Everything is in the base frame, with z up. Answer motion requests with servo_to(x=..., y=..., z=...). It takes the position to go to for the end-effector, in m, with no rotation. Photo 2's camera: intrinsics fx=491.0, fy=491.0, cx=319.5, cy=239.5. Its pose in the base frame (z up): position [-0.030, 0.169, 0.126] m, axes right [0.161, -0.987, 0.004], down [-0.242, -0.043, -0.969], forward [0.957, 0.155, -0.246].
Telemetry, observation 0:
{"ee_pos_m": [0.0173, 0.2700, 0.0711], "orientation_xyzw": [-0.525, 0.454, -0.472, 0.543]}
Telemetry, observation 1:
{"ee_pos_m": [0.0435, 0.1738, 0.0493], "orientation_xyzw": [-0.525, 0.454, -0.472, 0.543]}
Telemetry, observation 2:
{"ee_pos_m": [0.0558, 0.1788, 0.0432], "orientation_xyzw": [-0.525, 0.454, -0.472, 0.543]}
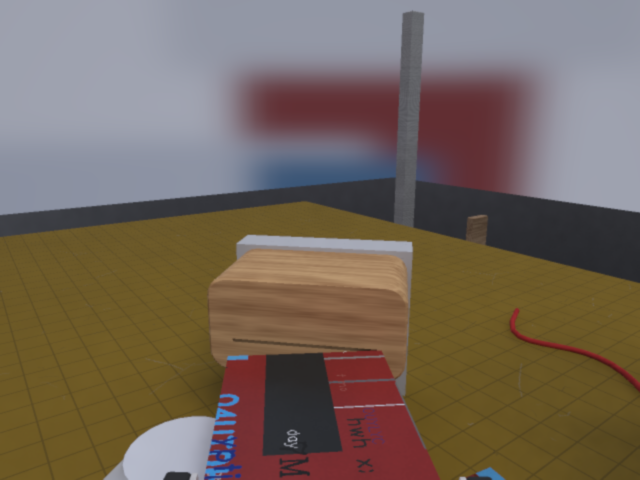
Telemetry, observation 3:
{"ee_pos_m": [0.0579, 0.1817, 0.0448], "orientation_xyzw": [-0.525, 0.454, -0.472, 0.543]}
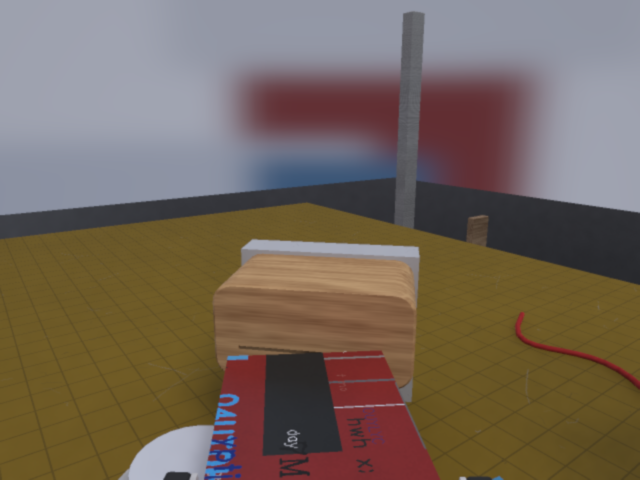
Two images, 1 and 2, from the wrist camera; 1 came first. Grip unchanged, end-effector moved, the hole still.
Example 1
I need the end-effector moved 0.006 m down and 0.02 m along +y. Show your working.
Now at [0.0579, 0.1817, 0.0448]
Move by [0.0000, 0.0200, -0.0060]
x: 0.0579 + 0.0000 = 0.0579
y: 0.1817 + 0.0200 = 0.2017
z: 0.0448 - 0.0060 = 0.0388
=> servo_to(x=0.0579, y=0.2017, z=0.0388)
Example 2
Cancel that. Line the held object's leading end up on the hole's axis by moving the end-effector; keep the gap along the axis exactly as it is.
servo_to(x=0.0579, y=0.1815, z=0.0419)
